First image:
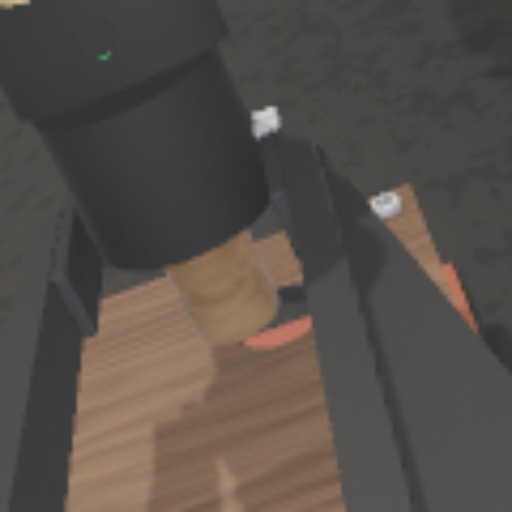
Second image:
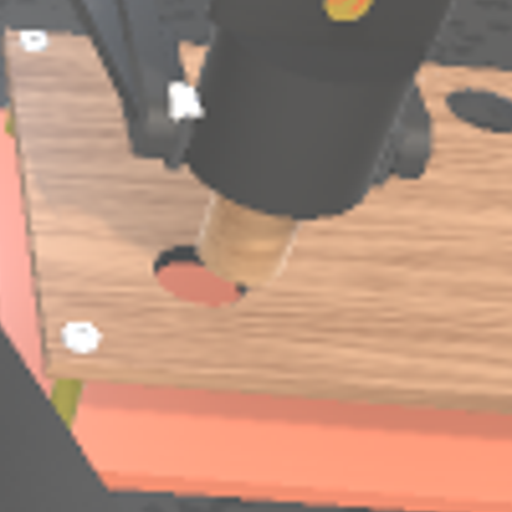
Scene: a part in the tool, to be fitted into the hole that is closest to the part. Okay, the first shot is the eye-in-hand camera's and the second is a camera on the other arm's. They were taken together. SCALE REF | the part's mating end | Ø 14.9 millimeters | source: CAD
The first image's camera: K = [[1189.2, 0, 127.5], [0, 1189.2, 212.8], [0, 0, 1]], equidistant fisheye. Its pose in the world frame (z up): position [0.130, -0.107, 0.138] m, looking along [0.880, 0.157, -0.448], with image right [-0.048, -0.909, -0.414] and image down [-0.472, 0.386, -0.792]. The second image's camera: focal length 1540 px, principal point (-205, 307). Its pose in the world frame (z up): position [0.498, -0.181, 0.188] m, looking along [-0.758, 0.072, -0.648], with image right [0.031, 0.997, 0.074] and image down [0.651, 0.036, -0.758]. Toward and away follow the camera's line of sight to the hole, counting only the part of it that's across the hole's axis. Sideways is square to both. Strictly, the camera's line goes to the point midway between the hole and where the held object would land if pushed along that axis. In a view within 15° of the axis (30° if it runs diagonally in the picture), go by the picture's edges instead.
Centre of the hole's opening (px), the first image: (278, 315)
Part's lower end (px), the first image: (238, 317)
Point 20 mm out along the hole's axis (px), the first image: (234, 221)
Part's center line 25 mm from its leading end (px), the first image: (179, 194)
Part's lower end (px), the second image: (239, 257)
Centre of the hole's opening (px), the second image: (200, 275)
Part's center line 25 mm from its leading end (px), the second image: (281, 141)
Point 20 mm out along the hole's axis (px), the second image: (230, 180)
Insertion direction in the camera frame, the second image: [-0.07, 0.76, 0.65]
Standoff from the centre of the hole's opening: 0.003 m
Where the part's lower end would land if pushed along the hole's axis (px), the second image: (234, 272)
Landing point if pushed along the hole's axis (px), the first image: (245, 332)

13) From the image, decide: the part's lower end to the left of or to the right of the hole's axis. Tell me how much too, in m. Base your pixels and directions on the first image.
0.006 m left

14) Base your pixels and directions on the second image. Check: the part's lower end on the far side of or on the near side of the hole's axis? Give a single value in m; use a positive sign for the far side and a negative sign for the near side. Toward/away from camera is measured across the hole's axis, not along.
+0.004
